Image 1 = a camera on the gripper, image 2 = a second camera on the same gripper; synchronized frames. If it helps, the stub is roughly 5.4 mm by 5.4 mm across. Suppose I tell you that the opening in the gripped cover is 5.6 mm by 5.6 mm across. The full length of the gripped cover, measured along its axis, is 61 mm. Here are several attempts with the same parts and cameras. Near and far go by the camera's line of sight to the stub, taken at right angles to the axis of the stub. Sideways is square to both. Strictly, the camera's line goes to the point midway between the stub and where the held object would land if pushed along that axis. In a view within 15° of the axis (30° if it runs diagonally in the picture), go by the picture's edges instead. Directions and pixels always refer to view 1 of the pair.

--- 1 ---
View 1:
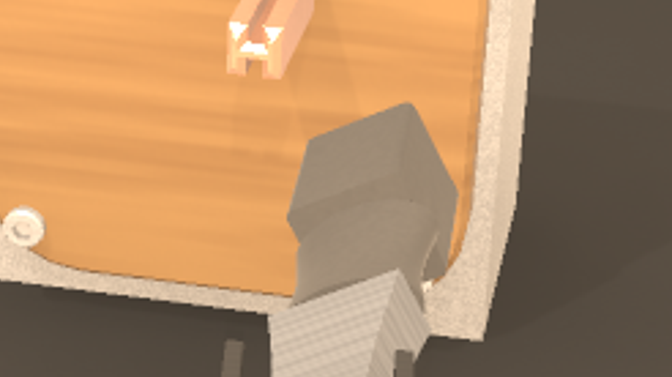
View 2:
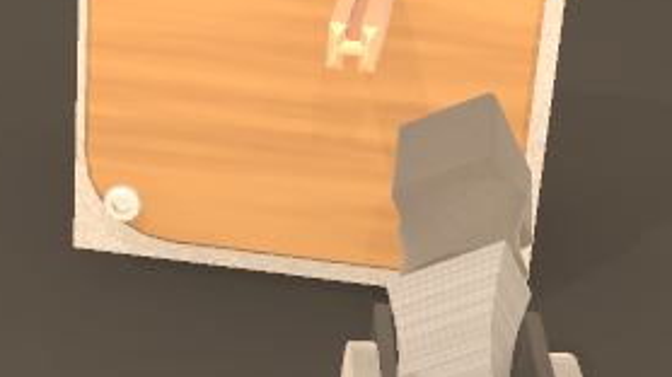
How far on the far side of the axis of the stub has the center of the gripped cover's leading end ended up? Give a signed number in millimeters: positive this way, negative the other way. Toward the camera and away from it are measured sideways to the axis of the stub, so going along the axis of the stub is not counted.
4.9
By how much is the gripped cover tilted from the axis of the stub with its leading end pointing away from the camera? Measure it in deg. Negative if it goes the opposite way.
-1
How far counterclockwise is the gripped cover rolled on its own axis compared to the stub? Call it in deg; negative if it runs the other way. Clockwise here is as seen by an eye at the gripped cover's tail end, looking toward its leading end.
29
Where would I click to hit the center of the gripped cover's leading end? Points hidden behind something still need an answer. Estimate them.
[383, 168]
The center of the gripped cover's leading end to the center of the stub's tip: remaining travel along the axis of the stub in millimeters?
1.1 mm

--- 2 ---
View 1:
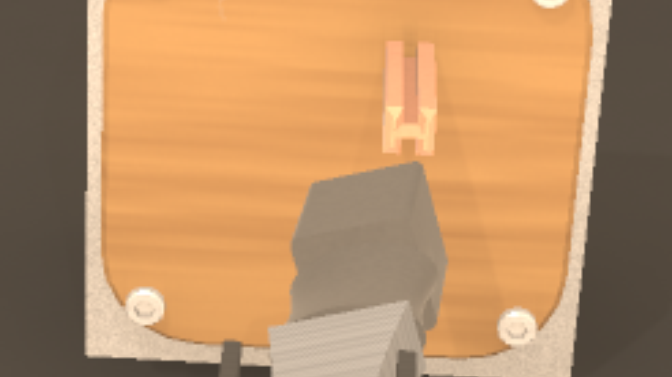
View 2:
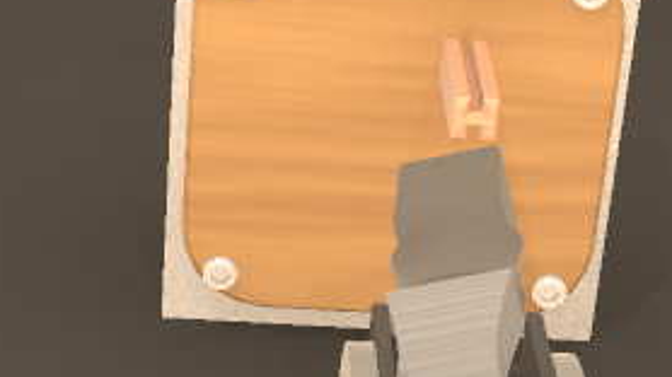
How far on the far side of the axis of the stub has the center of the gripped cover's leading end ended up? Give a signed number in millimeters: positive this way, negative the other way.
2.2
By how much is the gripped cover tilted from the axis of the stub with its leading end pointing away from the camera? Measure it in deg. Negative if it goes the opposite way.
4
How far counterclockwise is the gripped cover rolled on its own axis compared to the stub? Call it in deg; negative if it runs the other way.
18
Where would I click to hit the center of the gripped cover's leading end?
[379, 224]
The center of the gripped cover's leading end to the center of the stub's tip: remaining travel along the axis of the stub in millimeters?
17.1 mm
